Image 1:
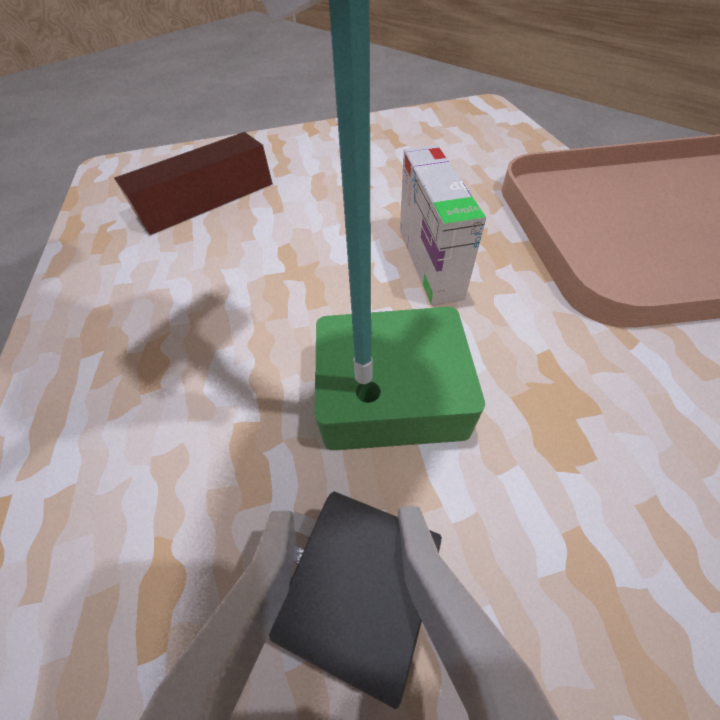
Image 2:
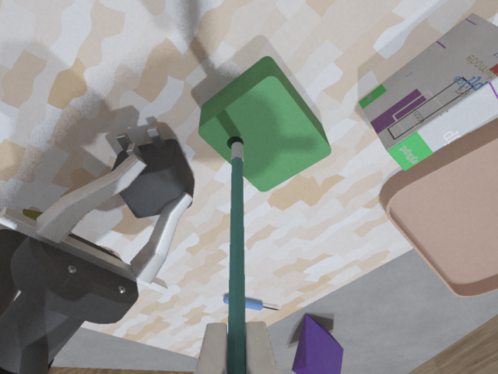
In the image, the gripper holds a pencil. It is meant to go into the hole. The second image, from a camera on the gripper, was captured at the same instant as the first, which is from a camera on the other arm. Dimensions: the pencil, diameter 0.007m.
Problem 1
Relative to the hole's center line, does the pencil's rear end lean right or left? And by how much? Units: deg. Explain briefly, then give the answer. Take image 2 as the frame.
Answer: Leading end at (237, 145)
50 mm back along its center line: (237, 208)
If it were straight, that would be at (238, 205)
The difference has a component of 1.7 px left
At about 2.03 px/mm, that's 1.7 / 2.03 = 0.8 mm
Its rear end leans asin(0.8 / 50) = 1° that way, so its leading end points right
Answer: left, 1°

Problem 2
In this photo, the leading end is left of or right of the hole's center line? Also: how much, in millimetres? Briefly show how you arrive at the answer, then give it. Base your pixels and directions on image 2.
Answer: Leading end at (237, 145), hole at (235, 143)
Gap along the axis ≈ 6.6 mm
Pushed straight in, it lands at (237, 139)
Its miss has a component of 2.0 px right
Scale that way ≈ 1.62 px/mm
Offset = 2.0 / 1.62 = 1.2 mm
Answer: right, 1.2 mm

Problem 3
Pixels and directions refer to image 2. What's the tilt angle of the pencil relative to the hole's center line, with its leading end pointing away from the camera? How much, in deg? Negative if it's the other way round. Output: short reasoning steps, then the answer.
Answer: Leading end at (237, 145)
50 mm back along its center line: (237, 208)
If it were straight, that would be at (238, 205)
The difference has a component of 2.4 px away from the camera
At about 1.41 px/mm, that's 2.4 / 1.41 = 1.7 mm
Its rear end leans asin(1.7 / 50) = 2° that way, so its leading end points toward the camera
Answer: -2

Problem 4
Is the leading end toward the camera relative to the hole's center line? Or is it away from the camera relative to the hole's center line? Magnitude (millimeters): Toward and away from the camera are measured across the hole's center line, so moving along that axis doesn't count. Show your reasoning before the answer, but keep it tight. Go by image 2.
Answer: Image 2: leading end at (237, 145), hole at (235, 143)
Image 1: leading end at (363, 377), hole at (368, 391)
Let g be the gap along the axis, d the offset away from image 2's camera, and s the offset to the right in image 2
s ≈ 1.3 mm
In image 2 it looks 1.5 mm out along the axis: 0.58 g + 0.82 d = 1.5
In image 1 it looks 5.7 mm out along the axis: 0.51 g - 0.52 d + 0.68 s = 5.7
Solving: g = 6.6 mm, d = -2.8 mm
Answer: toward, 2.8 mm
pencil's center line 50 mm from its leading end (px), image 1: (360, 289)
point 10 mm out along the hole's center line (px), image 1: (367, 378)
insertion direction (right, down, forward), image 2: [-0.04, -0.68, 0.73]
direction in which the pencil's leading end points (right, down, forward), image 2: [-0.02, -0.70, 0.71]
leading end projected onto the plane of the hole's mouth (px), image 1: (364, 386)

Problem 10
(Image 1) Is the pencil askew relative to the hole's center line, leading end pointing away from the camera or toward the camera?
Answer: away

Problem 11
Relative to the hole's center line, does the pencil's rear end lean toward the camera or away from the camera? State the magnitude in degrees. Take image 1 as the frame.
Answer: toward, 2°
